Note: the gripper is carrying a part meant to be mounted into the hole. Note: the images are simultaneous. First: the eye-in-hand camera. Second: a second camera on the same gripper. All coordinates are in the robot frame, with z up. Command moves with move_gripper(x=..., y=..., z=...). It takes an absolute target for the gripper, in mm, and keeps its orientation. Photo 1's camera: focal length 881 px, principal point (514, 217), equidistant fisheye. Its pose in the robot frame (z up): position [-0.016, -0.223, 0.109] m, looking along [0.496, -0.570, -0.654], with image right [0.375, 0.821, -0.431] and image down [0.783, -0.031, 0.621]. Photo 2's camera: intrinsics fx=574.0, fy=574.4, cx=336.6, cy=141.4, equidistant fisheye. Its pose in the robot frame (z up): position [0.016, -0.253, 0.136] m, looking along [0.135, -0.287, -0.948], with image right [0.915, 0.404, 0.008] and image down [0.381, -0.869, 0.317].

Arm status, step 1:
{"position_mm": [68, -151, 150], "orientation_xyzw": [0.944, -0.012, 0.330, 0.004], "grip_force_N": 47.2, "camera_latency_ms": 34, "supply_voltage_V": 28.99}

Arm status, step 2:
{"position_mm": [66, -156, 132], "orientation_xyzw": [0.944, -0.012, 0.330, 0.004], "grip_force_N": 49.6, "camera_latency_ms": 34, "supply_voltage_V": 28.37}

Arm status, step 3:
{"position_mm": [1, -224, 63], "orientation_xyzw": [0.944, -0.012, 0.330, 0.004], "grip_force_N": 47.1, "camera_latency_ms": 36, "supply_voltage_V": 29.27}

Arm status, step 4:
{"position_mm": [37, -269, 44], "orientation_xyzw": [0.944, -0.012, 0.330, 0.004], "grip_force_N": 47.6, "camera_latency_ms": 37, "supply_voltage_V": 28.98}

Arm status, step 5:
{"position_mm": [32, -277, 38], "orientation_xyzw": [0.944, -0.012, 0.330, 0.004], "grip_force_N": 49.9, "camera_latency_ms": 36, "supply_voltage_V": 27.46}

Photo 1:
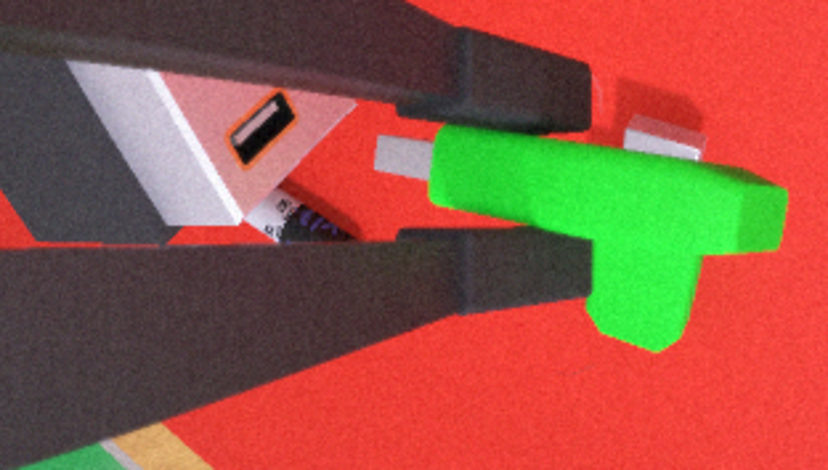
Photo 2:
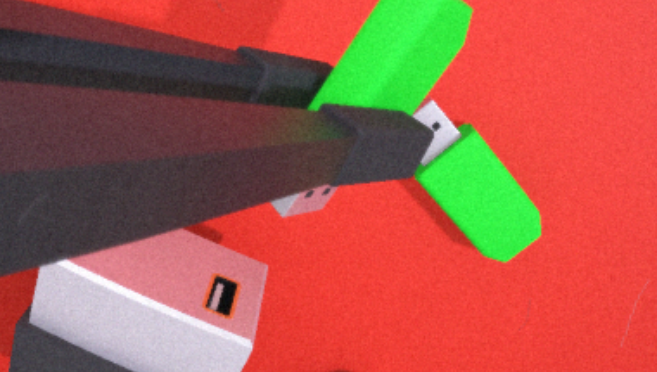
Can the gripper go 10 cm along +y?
move_gripper(x=32, y=-177, z=38)
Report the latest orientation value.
[0.944, -0.012, 0.330, 0.004]
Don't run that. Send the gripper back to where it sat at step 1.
move_gripper(x=68, y=-151, z=150)
